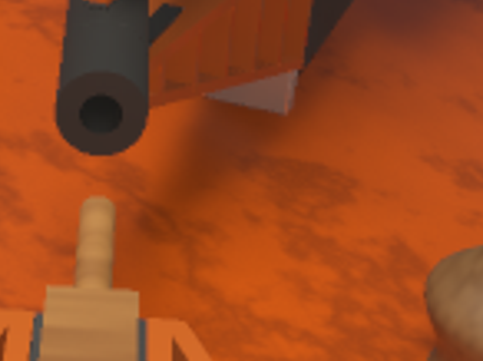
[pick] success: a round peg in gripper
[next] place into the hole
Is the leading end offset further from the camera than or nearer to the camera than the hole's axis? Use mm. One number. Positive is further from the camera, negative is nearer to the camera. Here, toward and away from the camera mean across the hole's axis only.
-3.7
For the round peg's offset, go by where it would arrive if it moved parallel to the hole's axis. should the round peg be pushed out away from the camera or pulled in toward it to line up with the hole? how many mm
pushed out away from the camera, 3.7 mm
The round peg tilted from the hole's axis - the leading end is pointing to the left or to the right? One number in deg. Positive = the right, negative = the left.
0
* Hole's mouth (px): (101, 114)
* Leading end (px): (97, 211)
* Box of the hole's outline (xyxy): [79, 94, 122, 134]
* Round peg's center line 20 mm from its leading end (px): (91, 301)
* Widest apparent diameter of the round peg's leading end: 36 px
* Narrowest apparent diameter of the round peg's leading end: 31 px
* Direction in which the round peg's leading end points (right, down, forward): [0.07, -0.63, 0.77]
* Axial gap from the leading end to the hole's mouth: 33.8 mm
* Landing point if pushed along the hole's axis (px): (105, 92)
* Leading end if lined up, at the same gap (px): (93, 236)
